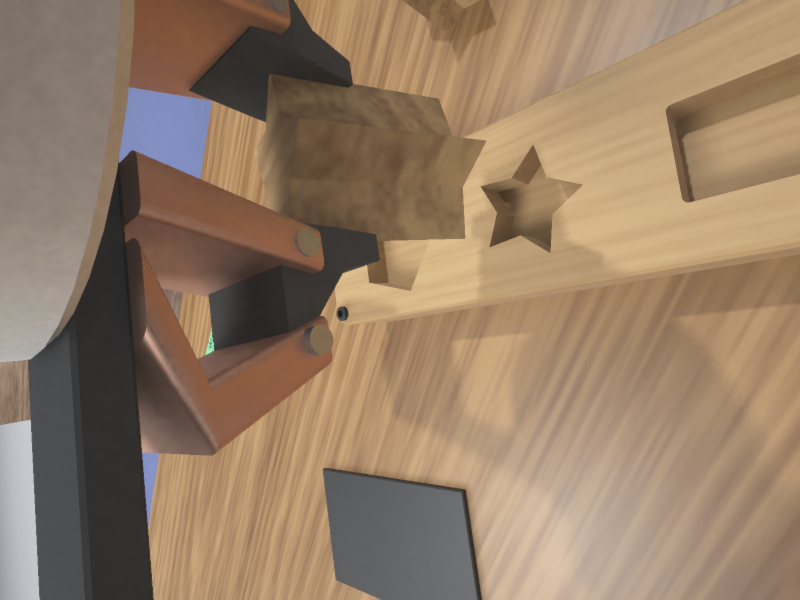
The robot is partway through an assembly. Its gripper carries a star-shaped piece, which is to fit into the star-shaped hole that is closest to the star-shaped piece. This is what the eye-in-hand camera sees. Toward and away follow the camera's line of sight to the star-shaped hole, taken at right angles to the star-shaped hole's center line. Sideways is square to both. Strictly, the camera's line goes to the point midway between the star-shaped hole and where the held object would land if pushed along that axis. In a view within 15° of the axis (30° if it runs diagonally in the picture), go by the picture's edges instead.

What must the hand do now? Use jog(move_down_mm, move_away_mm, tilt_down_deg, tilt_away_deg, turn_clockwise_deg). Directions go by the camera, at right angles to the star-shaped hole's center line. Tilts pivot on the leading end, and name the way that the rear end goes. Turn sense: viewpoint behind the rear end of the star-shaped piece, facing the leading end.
jog(-0.2, 0.1, -11, -15, 3)

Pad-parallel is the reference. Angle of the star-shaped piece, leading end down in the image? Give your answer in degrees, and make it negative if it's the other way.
-1
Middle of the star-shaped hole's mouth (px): (524, 203)
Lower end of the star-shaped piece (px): (438, 177)
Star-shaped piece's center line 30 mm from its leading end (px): (320, 170)
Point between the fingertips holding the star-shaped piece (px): (327, 177)
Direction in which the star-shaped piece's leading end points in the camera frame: [0.86, -0.09, 0.50]
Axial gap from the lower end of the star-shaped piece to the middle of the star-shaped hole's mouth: 46 mm
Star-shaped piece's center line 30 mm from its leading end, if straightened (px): (343, 147)
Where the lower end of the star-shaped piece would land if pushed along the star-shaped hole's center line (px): (524, 204)
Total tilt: 18°
